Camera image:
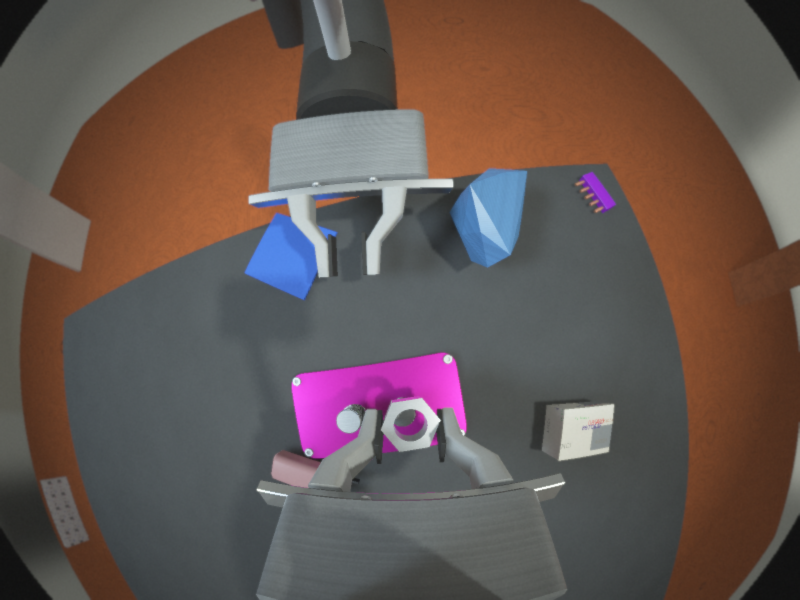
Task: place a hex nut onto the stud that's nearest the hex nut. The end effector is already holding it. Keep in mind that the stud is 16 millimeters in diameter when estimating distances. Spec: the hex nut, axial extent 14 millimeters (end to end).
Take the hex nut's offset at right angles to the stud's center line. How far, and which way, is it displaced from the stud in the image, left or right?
3.8 mm right
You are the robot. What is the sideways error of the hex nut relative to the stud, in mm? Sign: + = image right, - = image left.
+3.8 mm
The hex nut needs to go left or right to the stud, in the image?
Left
